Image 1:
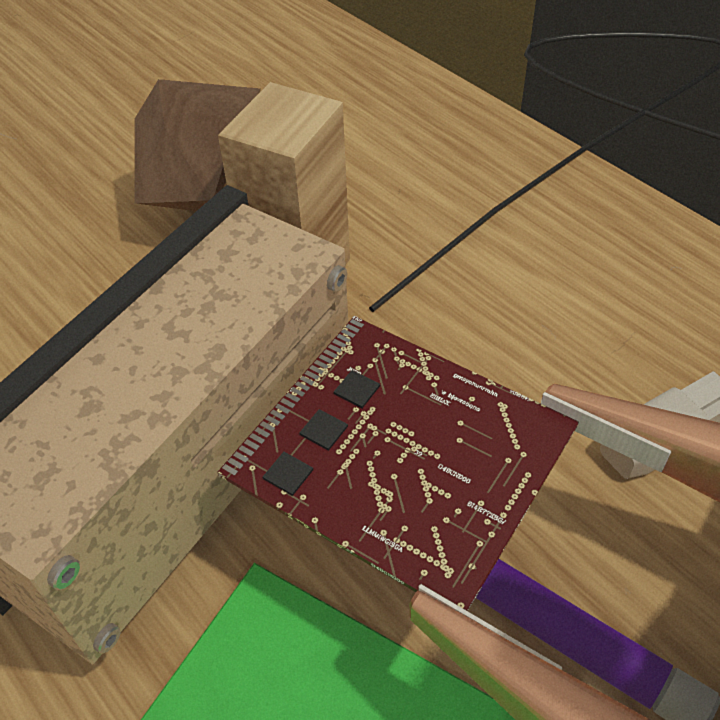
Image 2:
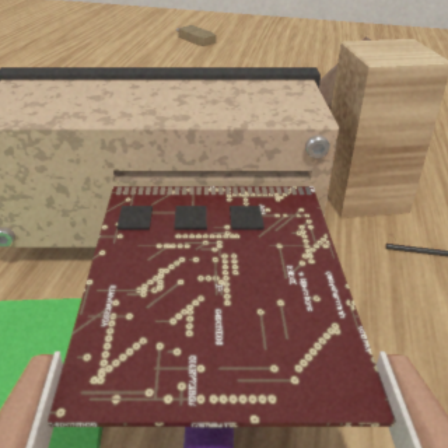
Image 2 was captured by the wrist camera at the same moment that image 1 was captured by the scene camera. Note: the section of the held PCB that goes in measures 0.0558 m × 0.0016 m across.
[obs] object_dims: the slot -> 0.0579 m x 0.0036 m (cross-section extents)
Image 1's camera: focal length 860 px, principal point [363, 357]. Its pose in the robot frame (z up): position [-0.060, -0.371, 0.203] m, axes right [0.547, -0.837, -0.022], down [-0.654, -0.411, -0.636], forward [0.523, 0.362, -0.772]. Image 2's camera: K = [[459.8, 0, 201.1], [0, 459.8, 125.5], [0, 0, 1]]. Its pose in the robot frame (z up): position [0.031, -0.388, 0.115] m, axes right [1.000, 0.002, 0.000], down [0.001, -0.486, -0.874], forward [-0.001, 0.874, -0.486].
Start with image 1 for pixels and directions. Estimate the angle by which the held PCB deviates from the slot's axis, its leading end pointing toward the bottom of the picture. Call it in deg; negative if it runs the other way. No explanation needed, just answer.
0
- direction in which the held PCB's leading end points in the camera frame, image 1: [-0.84, -0.41, 0.36]
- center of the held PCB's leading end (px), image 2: [213, 188]
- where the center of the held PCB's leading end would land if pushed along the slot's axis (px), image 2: [212, 174]
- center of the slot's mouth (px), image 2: [212, 175]
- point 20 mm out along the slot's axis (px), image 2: [214, 221]
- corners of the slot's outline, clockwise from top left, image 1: [335, 301], [335, 311], [193, 468], [190, 460]
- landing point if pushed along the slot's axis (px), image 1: [268, 378]
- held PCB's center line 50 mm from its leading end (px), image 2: [218, 351]
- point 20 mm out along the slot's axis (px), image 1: [336, 415]
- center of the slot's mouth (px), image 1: [268, 379]
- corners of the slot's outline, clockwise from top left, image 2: [113, 170], [312, 170], [310, 180], [114, 180]

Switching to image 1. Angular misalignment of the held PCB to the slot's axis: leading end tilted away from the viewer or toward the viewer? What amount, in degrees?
0°
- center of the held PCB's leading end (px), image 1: [290, 390]
